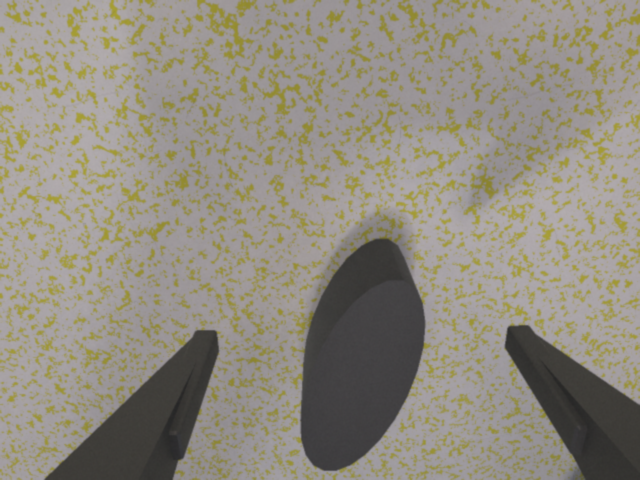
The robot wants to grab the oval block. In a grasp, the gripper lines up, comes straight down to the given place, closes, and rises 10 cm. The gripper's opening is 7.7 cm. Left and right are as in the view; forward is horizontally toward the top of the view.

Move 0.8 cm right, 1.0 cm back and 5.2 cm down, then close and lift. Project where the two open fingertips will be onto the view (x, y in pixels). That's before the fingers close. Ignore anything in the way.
[268, 283] and [471, 280]

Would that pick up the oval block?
Yes.
